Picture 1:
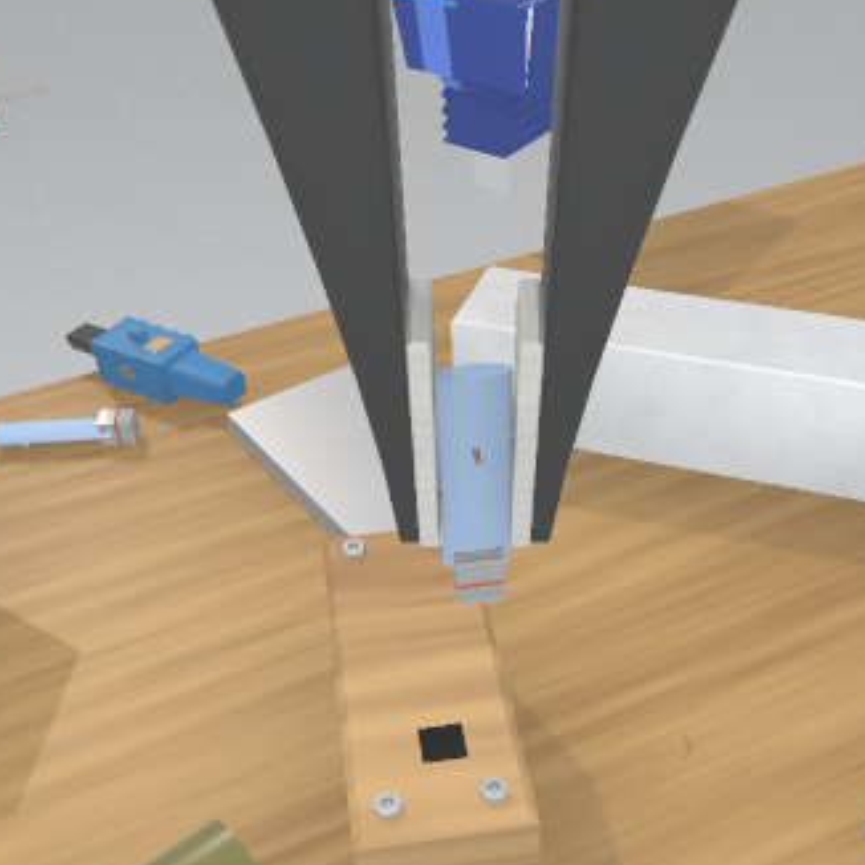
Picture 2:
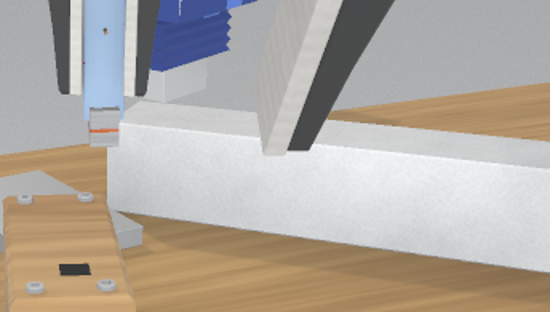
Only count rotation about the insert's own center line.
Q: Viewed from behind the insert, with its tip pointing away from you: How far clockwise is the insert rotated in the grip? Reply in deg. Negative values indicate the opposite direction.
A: -8

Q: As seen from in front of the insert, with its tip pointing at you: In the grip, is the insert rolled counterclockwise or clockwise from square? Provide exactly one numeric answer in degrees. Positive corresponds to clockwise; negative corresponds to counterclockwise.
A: 8
